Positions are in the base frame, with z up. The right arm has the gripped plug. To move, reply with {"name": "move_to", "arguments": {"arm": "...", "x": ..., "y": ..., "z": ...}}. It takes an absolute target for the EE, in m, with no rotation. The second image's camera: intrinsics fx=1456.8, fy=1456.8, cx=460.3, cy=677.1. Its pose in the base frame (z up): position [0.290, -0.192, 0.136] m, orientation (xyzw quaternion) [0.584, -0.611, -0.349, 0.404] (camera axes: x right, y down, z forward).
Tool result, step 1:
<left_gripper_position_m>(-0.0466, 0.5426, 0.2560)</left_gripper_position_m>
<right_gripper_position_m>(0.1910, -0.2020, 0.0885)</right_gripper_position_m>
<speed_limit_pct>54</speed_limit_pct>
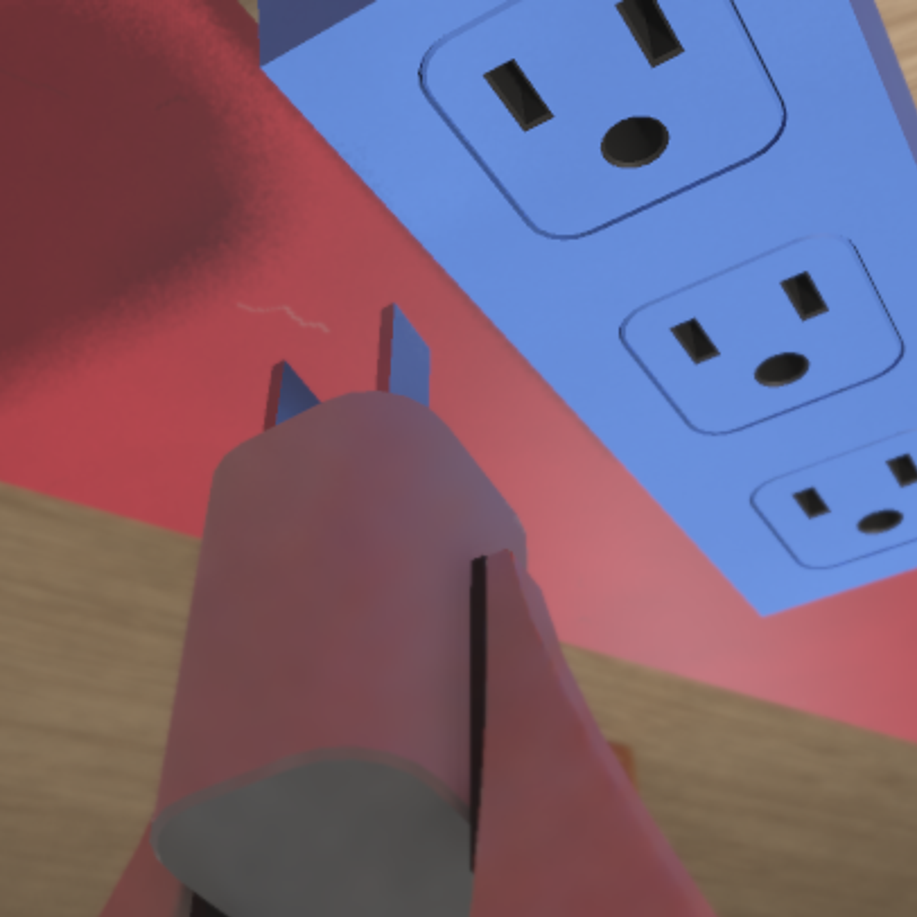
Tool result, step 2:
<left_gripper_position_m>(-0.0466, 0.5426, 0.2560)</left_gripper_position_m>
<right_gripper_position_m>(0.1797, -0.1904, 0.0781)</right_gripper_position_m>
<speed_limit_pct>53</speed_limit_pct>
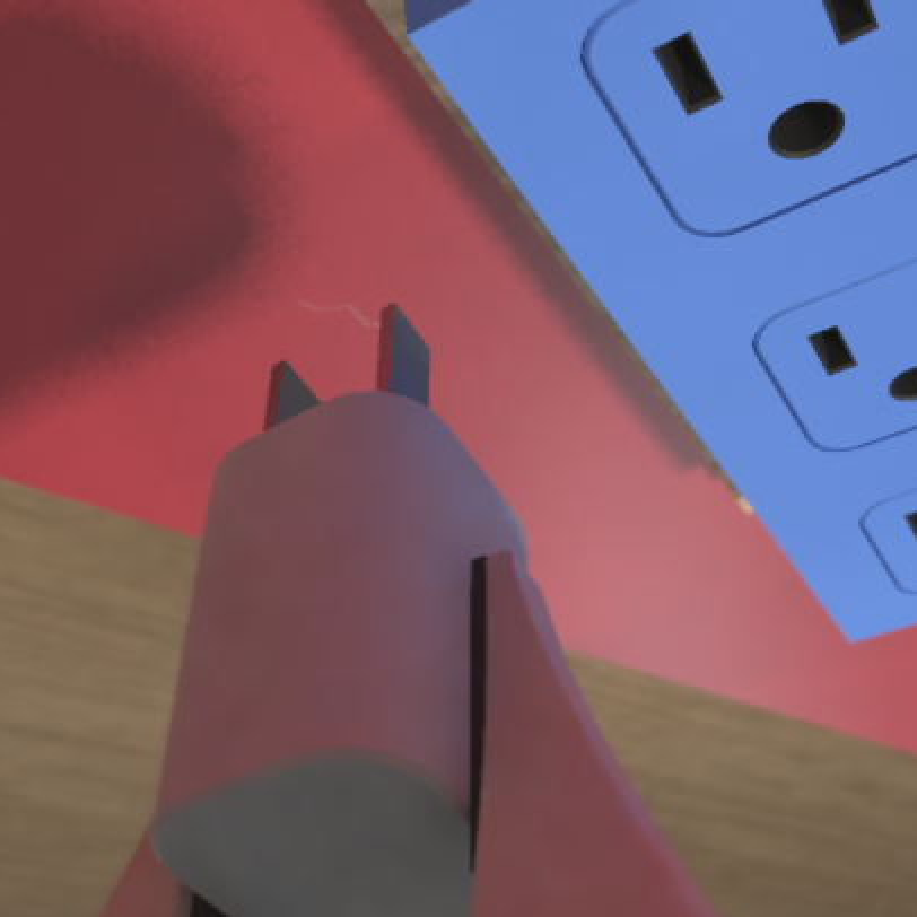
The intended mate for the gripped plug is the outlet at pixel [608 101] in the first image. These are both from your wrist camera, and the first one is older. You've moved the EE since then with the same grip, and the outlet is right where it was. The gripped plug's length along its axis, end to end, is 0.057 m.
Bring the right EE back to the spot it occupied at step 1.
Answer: {"name": "move_to", "arguments": {"arm": "right", "x": 0.1910, "y": -0.2020, "z": 0.0885}}
